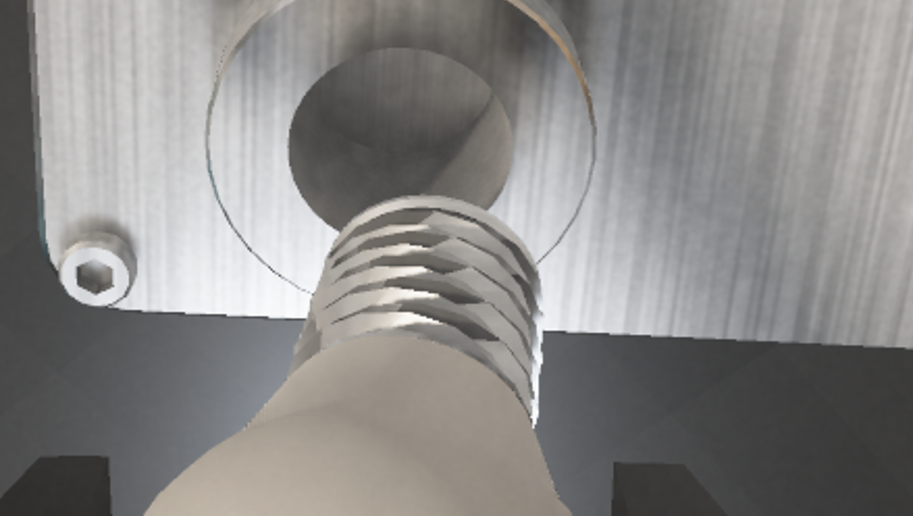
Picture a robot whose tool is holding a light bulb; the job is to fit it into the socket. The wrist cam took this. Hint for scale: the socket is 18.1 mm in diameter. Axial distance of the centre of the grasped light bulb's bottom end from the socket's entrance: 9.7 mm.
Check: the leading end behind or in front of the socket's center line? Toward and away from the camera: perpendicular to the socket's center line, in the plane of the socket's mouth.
Behind
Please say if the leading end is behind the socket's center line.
Yes
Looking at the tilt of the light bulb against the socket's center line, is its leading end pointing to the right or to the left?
Right
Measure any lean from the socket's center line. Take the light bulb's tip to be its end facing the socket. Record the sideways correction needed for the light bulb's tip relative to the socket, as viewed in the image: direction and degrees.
Left, 8°
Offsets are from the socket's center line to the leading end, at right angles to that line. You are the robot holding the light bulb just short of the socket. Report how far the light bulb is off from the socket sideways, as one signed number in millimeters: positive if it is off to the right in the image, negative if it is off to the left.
+2.2 mm
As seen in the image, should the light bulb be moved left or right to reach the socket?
Left
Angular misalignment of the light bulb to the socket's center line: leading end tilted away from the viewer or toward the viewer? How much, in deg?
3° toward
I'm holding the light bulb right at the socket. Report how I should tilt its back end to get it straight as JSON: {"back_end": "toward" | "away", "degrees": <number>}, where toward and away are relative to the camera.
{"back_end": "toward", "degrees": 3}
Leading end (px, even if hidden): (432, 284)
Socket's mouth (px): (400, 151)
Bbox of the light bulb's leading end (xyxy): [332, 197, 535, 365]
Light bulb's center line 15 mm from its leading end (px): (407, 421)
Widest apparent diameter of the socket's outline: 225 px
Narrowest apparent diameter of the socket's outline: 199 px
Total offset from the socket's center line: 6.6 mm
